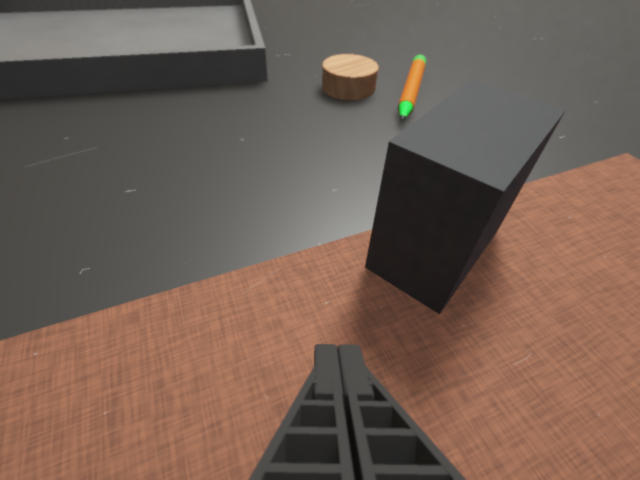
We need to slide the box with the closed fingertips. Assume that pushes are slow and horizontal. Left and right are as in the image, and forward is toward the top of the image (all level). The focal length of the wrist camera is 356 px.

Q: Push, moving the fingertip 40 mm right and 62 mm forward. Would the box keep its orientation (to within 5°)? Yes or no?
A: No

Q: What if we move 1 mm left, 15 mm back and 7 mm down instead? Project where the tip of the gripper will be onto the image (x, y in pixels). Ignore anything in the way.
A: (334, 400)

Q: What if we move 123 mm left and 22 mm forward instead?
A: (56, 305)

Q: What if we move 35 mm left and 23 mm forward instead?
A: (257, 304)
